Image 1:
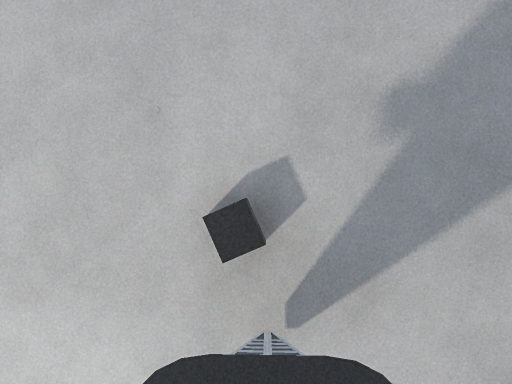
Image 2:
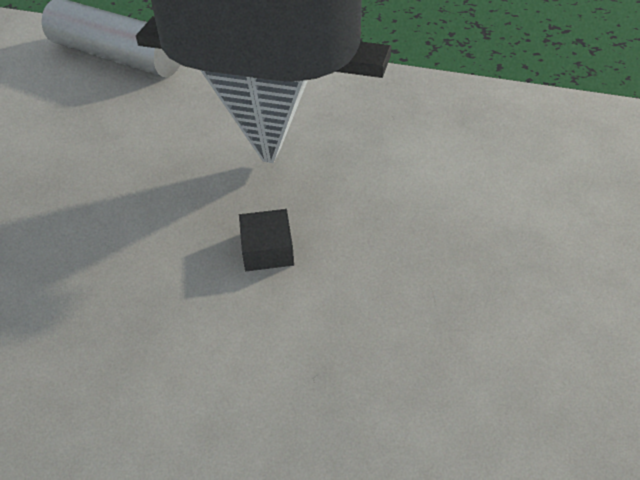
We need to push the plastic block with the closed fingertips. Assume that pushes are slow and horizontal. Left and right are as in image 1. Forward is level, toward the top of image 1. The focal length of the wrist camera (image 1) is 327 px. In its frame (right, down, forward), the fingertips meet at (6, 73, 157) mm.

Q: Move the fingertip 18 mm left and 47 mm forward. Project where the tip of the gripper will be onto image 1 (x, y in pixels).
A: (230, 246)

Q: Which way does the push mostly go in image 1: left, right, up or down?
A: up

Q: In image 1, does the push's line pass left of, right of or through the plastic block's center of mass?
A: Left of it

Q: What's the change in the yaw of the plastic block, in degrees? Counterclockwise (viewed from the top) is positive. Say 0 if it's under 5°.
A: -27

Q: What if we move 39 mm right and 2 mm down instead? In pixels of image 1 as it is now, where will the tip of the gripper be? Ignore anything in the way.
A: (347, 343)
